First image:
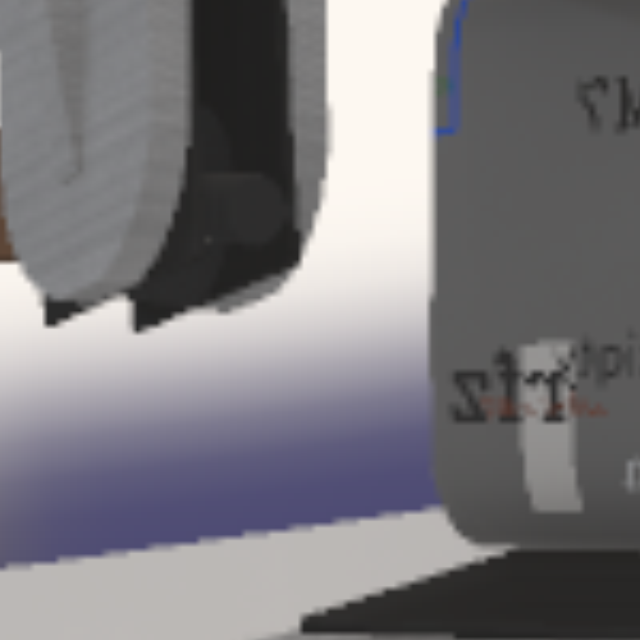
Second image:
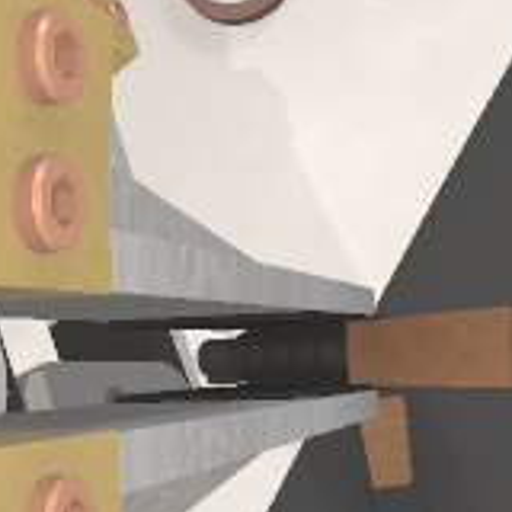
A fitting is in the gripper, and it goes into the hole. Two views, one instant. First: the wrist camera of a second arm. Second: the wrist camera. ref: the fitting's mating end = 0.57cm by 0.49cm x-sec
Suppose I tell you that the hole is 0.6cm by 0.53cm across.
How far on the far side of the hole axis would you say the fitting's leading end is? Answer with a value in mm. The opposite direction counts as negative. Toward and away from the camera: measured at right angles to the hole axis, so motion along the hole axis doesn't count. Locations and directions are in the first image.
0.6

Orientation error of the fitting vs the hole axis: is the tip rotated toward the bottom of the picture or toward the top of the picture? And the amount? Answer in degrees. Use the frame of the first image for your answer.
Down, 4 degrees

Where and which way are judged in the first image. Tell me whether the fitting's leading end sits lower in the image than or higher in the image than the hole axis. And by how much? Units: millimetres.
Higher, 3.6 mm

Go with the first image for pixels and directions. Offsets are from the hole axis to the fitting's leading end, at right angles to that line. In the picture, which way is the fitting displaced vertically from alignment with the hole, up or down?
Up

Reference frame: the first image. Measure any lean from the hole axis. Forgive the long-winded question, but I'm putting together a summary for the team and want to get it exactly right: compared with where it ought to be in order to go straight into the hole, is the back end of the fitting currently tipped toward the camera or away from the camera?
Away

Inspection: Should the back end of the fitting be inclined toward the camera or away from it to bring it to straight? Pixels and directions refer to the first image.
The back end should be inclined 19° toward the camera.

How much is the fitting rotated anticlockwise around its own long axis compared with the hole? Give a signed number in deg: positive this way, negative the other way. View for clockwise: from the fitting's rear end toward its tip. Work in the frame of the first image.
0

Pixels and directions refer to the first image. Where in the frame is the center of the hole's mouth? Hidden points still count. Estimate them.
[485, 254]

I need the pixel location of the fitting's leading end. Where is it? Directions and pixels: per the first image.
[257, 209]

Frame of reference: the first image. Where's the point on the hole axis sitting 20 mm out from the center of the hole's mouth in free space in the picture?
[244, 264]

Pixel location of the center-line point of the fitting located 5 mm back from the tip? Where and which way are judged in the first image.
[219, 207]

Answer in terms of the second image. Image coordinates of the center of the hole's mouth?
[118, 403]

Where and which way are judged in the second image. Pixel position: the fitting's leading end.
[208, 358]

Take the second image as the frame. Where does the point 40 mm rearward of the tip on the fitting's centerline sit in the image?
[489, 347]

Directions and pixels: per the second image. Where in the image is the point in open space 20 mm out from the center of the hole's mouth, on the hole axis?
[229, 354]

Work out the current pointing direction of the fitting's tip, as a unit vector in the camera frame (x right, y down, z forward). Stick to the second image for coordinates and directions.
[-0.91, 0.05, 0.40]

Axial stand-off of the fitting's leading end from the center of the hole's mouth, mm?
19.1 mm

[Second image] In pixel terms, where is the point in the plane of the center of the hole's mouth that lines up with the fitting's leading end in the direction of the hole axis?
[101, 406]

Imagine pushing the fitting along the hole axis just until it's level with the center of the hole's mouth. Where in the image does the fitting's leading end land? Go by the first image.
[487, 196]
